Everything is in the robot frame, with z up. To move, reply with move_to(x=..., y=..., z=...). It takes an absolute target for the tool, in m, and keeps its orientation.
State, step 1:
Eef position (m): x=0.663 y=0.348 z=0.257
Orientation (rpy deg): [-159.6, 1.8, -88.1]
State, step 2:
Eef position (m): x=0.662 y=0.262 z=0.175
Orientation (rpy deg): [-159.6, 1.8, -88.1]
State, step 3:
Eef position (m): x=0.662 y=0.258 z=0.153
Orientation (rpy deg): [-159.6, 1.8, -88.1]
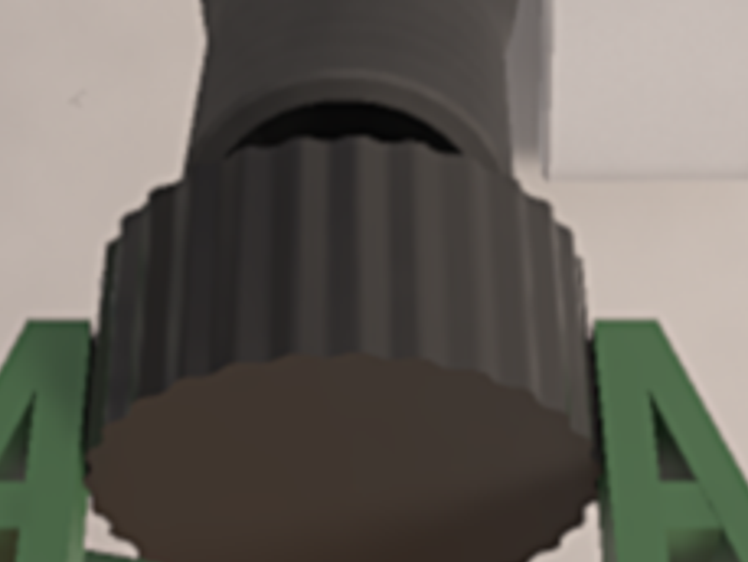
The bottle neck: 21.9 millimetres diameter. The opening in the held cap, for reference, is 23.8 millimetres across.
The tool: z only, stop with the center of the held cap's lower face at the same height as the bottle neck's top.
move_to(x=0.662, y=0.258, z=0.146)
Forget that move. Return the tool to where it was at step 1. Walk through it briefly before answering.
Now at x=0.662 y=0.258 z=0.153
Move by x=0.001 y=0.090 z=0.104
x: 0.662 + 0.001 = 0.663
y: 0.258 + 0.090 = 0.348
z: 0.153 + 0.104 = 0.257
So: move_to(x=0.663, y=0.348, z=0.257)
